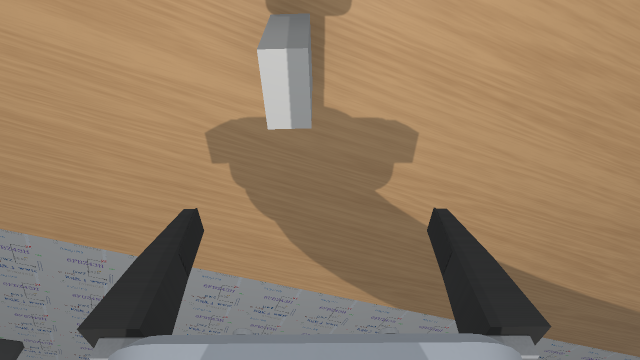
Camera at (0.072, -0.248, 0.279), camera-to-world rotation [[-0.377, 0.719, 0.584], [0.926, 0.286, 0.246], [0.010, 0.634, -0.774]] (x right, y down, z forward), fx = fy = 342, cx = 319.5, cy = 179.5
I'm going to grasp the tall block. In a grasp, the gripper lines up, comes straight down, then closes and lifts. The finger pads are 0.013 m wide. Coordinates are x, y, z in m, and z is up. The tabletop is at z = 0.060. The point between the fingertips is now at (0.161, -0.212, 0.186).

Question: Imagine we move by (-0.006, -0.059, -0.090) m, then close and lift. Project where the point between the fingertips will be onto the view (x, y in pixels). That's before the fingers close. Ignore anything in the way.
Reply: (217, 62)

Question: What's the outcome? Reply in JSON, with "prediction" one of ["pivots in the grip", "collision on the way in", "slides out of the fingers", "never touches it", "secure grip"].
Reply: {"prediction": "collision on the way in"}

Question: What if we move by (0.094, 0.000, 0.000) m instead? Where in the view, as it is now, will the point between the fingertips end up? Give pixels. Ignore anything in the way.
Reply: (252, 331)

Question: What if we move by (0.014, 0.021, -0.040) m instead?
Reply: (343, 191)

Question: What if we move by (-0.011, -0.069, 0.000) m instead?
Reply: (130, 141)

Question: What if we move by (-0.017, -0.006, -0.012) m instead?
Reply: (317, 164)

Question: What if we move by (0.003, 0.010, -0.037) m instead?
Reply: (332, 174)

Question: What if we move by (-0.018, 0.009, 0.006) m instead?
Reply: (359, 204)

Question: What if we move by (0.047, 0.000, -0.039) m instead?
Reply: (284, 224)

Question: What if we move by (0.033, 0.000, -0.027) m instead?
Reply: (291, 224)
